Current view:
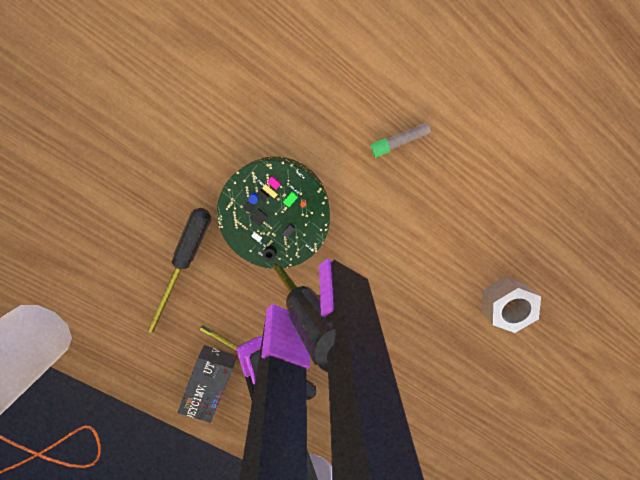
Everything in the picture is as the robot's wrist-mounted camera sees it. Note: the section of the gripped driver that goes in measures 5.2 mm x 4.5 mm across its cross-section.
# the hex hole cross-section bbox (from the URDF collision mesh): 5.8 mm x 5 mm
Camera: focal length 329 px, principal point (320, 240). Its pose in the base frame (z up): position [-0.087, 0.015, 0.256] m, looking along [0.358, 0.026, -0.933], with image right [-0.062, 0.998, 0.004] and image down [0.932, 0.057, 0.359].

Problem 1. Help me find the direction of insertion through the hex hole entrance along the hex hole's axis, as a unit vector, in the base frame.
[0.00, 0.00, -1.00]
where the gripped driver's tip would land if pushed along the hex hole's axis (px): (280, 251)
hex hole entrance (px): (269, 255)
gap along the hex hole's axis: 24.4 mm
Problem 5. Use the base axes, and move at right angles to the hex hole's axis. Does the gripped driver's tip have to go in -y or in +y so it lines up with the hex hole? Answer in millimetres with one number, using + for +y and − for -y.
-8.3
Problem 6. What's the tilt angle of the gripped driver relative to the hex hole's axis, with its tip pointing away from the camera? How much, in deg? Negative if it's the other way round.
+17.4
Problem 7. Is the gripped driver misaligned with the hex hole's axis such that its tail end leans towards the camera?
yes
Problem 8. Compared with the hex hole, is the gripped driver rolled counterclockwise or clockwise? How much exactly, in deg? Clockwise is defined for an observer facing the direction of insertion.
Hard to tell from this view: probably between 24.0° clockwise and 13.0° counterclockwise. I'd look again from closer, or from another side.
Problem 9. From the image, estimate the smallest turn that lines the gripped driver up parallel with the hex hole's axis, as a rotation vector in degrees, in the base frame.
[15, 14, 0]
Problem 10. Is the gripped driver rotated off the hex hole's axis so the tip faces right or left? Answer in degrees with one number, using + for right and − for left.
-10.9
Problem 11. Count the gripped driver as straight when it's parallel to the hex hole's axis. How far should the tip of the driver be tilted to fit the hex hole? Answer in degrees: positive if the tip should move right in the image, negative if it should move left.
+10.9°
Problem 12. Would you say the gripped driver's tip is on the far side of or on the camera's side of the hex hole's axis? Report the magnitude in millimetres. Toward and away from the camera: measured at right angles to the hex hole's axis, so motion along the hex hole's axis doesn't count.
camera's side, 5.2 mm
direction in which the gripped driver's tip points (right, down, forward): [-0.28, -0.13, 0.95]
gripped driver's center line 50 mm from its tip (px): (290, 286)
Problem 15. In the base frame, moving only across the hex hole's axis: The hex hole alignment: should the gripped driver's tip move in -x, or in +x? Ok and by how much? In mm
+x, 3.2 mm
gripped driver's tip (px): (276, 266)
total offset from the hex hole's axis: 8.9 mm
